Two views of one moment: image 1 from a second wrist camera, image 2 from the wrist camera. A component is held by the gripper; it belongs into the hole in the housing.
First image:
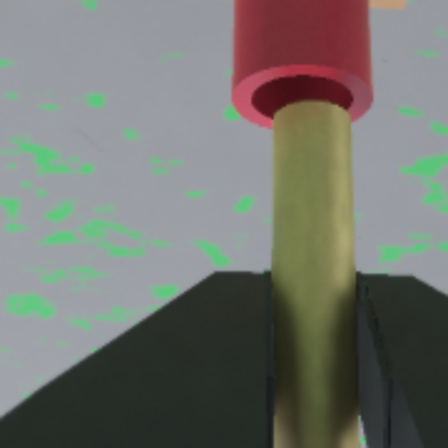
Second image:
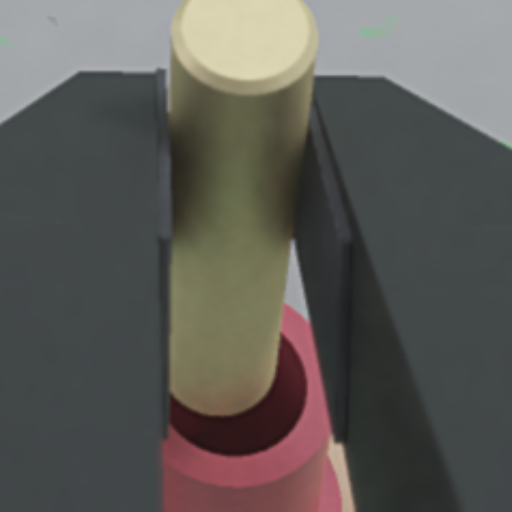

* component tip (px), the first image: (311, 115)
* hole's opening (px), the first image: (302, 100)
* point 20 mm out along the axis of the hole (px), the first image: (303, 281)
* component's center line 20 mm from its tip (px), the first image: (313, 298)
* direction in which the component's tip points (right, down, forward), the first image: [0.03, -0.86, 0.51]
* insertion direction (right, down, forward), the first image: [0.03, -0.86, 0.51]
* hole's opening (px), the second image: (231, 382)
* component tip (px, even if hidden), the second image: (216, 363)
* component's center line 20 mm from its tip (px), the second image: (229, 212)
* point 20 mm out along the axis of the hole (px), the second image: (244, 234)
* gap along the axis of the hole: 1.4 mm
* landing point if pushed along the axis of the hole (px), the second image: (216, 373)
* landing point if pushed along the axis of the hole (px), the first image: (311, 103)

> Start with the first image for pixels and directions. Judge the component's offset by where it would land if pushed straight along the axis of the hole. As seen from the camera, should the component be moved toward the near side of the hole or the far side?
near

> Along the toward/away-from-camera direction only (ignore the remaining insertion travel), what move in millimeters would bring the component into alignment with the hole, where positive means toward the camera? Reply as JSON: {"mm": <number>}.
{"mm": 0.7}

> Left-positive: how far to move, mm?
1.0 mm

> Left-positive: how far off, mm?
-1.0 mm

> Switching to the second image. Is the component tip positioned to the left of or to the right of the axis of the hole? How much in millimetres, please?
1.1 mm left
